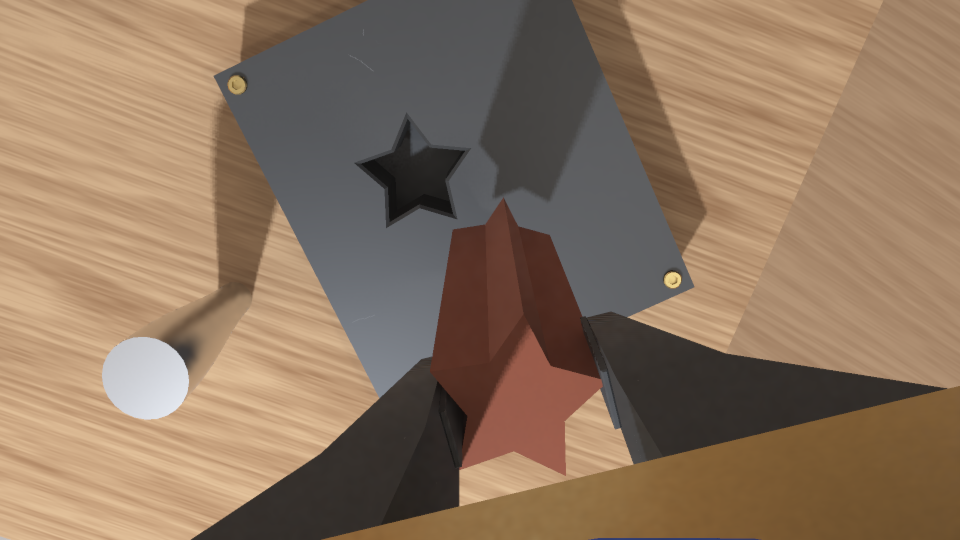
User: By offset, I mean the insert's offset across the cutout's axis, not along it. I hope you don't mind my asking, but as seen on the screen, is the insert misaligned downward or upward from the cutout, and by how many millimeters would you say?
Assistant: Downward, 17.3 mm

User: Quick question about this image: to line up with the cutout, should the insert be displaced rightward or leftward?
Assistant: It should be displaced leftward.

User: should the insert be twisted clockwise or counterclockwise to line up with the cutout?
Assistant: counterclockwise

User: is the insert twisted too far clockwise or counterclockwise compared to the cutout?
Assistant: clockwise
